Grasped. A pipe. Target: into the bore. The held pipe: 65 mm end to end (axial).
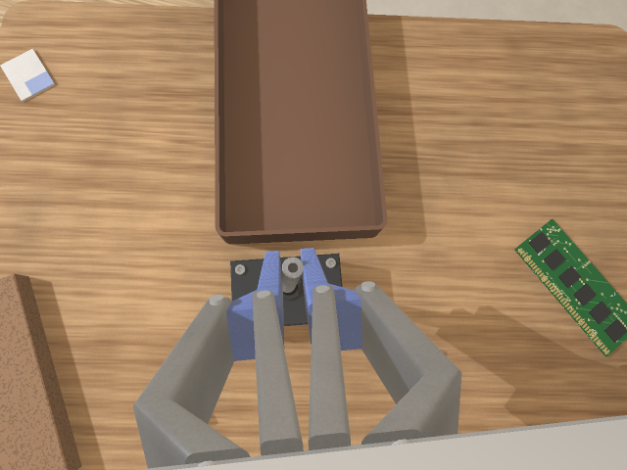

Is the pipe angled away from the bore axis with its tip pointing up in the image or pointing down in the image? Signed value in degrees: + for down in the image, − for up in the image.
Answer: 0
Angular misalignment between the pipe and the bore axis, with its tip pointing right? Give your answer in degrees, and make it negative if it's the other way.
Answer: -3
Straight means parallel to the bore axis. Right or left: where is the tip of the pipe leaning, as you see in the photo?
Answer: left
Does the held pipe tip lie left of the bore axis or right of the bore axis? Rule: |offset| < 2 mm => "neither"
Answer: neither
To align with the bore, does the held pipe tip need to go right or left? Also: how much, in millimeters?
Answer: 0.6 mm right
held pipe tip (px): [287, 284]
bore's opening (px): [288, 286]
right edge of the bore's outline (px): [297, 286]
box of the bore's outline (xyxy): [280, 277, 297, 295]
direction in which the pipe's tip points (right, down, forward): [-0.09, 0.22, 0.97]
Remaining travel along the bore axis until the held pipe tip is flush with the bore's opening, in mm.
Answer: Hard to tell from nearly end-on: roughly 0 to 20 mm. A look from the side would help.
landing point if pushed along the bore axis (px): [287, 286]
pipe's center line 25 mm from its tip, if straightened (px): [286, 279]
